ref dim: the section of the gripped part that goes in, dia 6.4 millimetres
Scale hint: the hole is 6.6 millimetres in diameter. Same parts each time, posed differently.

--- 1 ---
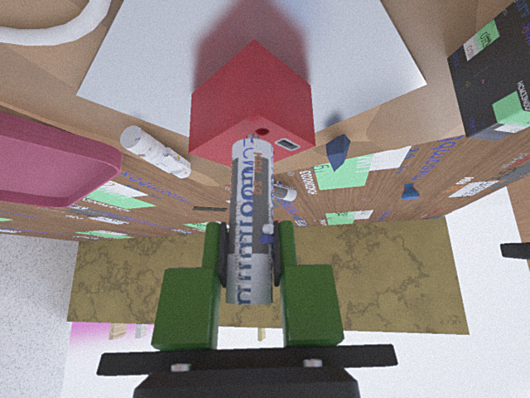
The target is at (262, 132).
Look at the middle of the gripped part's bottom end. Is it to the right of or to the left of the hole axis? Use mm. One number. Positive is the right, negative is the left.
-4.4
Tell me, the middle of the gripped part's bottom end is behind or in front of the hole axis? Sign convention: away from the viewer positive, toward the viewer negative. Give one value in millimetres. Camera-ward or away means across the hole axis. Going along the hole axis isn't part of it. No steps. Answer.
-4.8
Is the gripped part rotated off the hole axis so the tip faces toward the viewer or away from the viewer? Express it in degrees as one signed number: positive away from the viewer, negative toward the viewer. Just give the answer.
1
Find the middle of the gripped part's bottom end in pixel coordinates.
(252, 136)
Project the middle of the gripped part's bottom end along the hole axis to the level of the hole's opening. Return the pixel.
(252, 126)
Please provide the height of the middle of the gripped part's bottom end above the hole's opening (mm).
5.0 mm

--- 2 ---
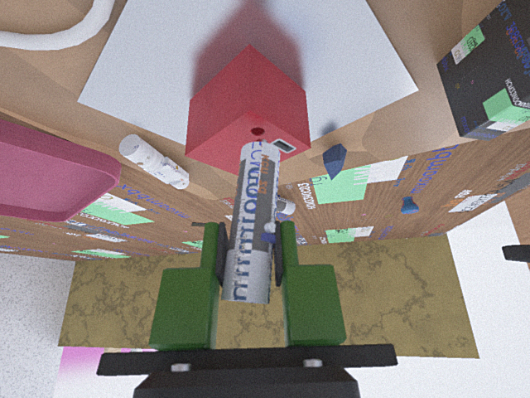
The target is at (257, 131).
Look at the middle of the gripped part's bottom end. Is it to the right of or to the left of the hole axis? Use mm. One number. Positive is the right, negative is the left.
1.9
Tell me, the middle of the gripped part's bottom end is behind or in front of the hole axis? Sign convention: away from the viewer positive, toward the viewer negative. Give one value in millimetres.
-0.8
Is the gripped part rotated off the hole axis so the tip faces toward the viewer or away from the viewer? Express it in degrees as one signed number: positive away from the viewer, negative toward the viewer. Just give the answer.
3
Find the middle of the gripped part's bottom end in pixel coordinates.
(261, 142)
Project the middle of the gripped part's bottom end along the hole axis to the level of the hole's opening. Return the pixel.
(261, 130)
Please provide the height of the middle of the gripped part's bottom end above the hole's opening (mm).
6.6 mm

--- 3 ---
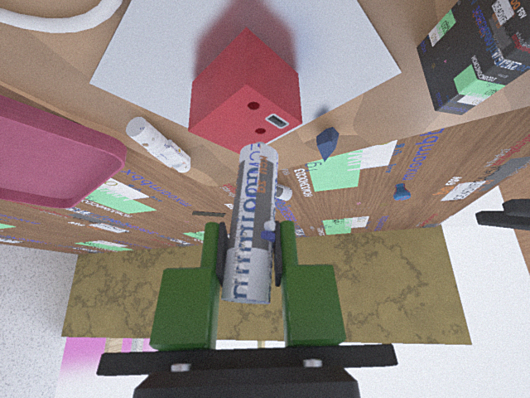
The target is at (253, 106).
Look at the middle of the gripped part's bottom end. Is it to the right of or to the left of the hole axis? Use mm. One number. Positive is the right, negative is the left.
3.0
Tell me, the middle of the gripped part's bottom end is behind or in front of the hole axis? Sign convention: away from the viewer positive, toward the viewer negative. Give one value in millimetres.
-6.3
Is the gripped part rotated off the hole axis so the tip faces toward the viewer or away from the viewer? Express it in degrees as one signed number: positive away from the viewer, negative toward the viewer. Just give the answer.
6
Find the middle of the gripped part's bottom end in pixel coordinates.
(260, 145)
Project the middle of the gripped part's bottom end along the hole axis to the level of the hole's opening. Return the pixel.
(259, 98)
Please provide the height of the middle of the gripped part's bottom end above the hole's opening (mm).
28.3 mm

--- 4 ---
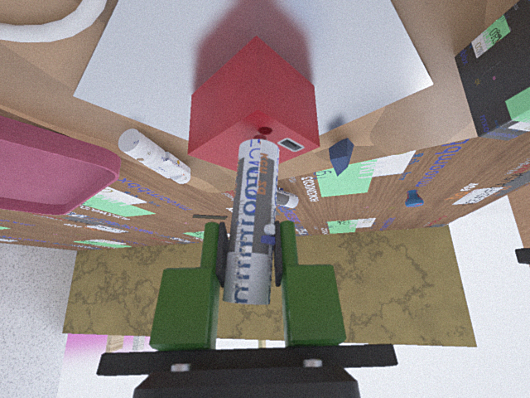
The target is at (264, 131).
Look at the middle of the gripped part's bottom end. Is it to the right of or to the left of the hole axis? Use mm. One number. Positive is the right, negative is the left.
-2.2
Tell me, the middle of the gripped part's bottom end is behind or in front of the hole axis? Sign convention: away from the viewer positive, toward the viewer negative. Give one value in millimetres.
1.2
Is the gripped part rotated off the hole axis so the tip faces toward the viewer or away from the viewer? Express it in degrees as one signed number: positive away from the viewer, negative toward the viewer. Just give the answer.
0
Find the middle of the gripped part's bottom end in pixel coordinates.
(260, 138)
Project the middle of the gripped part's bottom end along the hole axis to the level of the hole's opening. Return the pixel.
(260, 132)
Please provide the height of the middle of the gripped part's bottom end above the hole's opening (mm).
2.9 mm

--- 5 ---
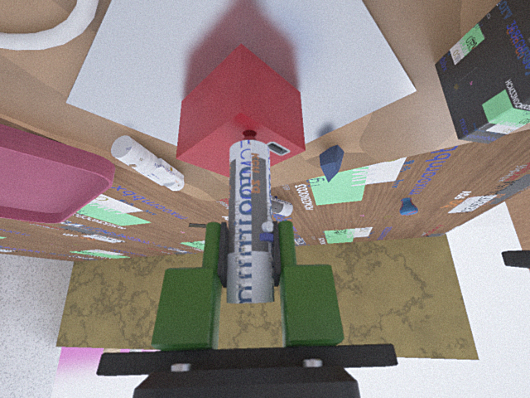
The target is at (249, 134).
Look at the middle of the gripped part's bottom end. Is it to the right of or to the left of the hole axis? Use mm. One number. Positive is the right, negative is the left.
0.0
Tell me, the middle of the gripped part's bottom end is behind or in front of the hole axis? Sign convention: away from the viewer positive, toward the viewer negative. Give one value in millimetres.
0.0
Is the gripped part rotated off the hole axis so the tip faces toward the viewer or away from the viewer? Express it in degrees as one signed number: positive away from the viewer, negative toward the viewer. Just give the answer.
0
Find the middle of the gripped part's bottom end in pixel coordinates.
(249, 139)
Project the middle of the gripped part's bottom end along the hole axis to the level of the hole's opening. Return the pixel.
(249, 134)
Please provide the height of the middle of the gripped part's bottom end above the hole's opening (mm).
2.9 mm

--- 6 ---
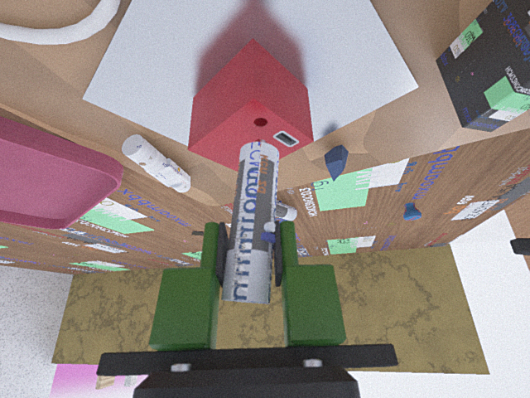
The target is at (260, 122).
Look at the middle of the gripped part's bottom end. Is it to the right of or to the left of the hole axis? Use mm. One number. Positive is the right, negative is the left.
-0.2
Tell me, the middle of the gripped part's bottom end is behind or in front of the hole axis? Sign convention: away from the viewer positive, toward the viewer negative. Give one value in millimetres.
1.3
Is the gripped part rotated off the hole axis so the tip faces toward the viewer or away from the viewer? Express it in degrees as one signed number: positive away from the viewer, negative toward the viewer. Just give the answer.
0
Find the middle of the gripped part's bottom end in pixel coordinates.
(260, 143)
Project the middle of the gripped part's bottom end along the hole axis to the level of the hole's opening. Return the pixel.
(260, 124)
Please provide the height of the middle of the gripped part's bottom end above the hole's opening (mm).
11.0 mm

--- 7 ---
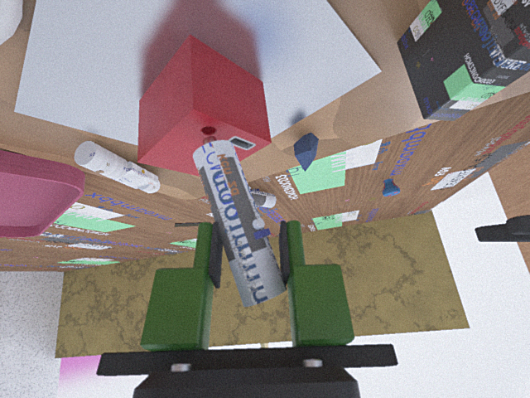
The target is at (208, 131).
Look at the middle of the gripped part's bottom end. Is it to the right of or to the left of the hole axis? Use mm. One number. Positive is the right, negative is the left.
-0.1
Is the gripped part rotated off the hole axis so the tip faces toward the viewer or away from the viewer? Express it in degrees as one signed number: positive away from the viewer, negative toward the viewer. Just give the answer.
-3
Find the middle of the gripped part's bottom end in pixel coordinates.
(209, 139)
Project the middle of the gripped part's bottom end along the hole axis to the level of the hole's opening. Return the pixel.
(208, 131)
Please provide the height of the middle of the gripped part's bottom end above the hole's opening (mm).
4.4 mm

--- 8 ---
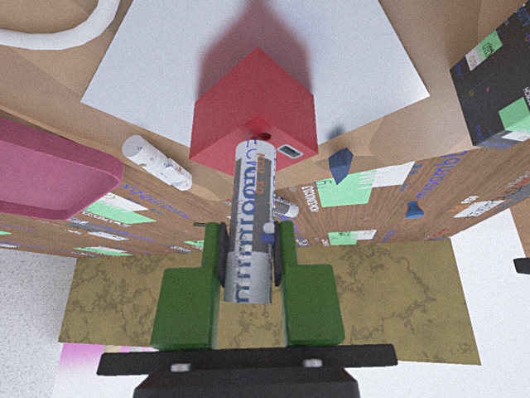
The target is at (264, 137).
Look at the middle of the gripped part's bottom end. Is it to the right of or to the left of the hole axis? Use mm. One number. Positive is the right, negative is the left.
-3.6
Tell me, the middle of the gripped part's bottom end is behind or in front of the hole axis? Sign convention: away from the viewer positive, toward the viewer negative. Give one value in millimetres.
-0.8
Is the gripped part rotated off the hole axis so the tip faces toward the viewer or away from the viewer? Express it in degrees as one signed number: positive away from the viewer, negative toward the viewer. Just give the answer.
0
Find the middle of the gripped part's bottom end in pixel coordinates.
(256, 139)
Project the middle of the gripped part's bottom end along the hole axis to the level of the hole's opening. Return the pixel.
(256, 136)
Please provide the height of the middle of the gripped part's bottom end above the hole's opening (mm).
2.0 mm
